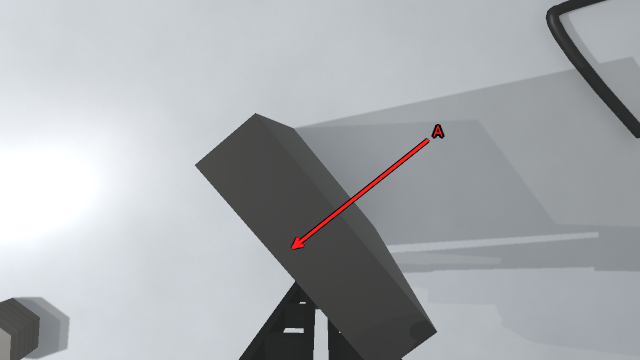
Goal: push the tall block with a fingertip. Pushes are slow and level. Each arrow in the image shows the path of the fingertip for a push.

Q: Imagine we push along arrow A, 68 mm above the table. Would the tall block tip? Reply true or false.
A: true

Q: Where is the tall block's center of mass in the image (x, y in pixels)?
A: [320, 208]
